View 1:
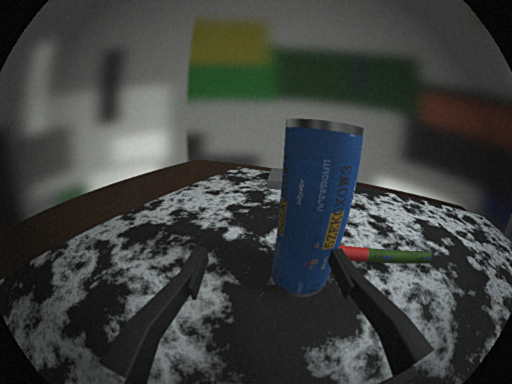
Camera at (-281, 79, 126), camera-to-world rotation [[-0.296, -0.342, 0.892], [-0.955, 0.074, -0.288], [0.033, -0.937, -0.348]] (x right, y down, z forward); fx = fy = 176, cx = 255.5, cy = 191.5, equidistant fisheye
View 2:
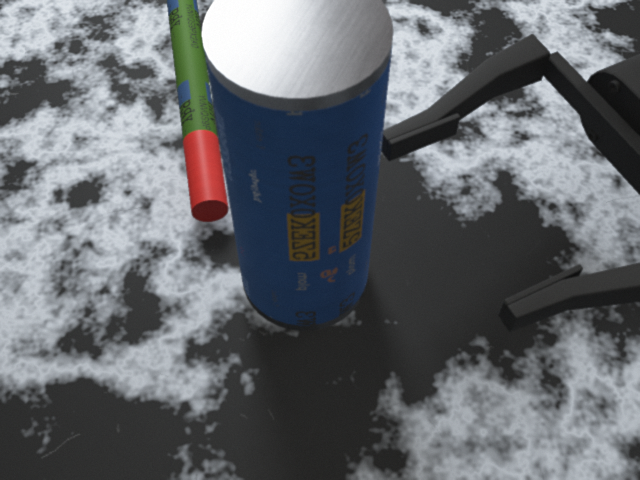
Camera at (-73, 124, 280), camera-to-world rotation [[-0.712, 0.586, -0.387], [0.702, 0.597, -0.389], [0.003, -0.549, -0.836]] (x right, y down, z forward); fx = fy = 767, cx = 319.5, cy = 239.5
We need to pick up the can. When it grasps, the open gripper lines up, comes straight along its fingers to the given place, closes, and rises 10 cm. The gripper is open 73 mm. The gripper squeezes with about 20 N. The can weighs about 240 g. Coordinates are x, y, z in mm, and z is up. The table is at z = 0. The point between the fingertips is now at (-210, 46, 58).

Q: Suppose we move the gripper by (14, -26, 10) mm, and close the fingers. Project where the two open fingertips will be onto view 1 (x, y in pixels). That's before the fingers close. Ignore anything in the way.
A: (244, 223) and (347, 223)

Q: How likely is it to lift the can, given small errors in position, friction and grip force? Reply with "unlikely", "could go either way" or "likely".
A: unlikely
